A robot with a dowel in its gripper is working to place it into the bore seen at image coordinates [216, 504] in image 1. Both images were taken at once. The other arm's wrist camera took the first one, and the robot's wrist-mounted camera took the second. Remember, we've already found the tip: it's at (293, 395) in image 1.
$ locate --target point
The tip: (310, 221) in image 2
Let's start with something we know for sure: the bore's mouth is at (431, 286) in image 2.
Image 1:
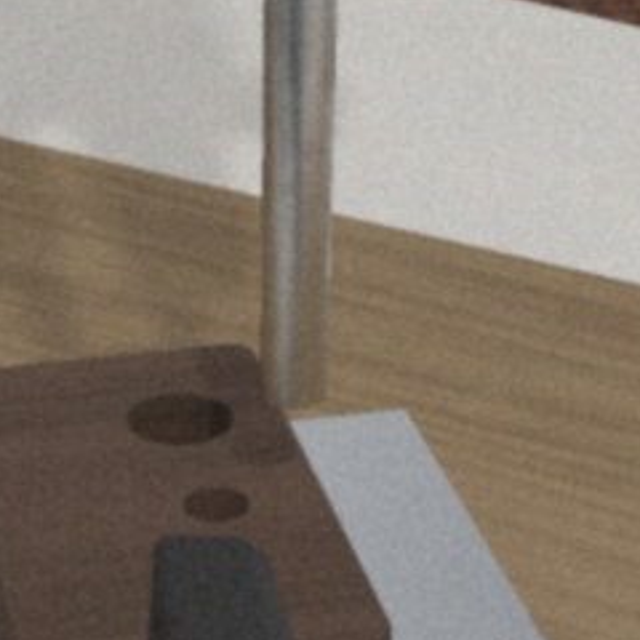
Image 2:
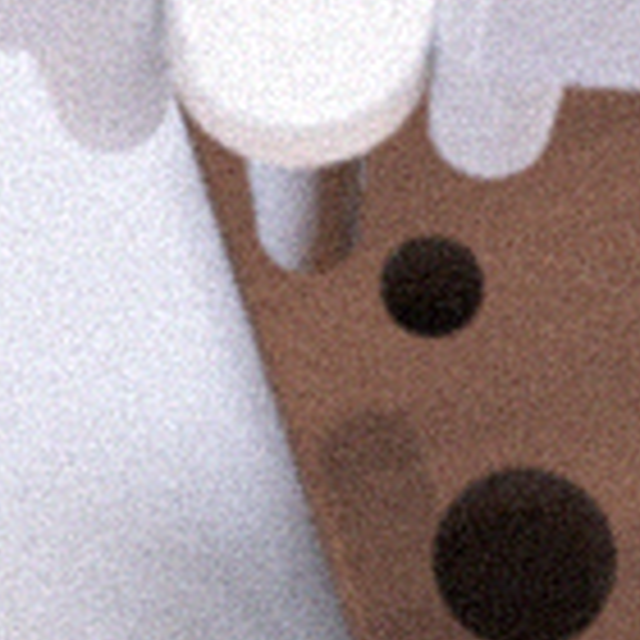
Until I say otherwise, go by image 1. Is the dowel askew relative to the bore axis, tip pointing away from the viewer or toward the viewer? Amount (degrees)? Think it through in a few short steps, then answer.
If it were straight, the dowel would be seen about 62° from end-on
It's seen about 64° from end-on
Its top leans 64 - 62 = 2° away from the viewer, so its tip points toward the viewer
Answer: toward, 2°
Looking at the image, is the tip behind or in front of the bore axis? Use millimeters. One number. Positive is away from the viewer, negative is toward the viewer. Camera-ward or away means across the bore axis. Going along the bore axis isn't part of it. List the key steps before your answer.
Tip at (293, 395), bore at (216, 504)
Gap along the axis ≈ 16.0 mm
Pushed straight in, it lands at (290, 514)
Its miss has a component of 9.6 px toward the viewer
Scale that way ≈ 4.31 px/mm
Offset = 9.6 / 4.31 = 2.2 mm
Answer: -2.2
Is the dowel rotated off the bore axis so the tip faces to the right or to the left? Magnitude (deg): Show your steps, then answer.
Tip at (293, 395)
30 mm back along its center line: (298, 137)
If it were straight, that would be at (299, 141)
The difference has a component of 1.1 px to the left
At about 9.41 px/mm, that's 1.1 / 9.41 = 0.1 mm
Its top leans asin(0.1 / 30) = 0° that way
Answer: 0°
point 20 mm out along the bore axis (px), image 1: (215, 354)
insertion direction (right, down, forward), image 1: [0.01, 0.79, 0.61]
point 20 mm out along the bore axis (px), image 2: (437, 229)
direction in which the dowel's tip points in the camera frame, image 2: [0.03, 0.20, 0.98]
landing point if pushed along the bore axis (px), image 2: (313, 267)
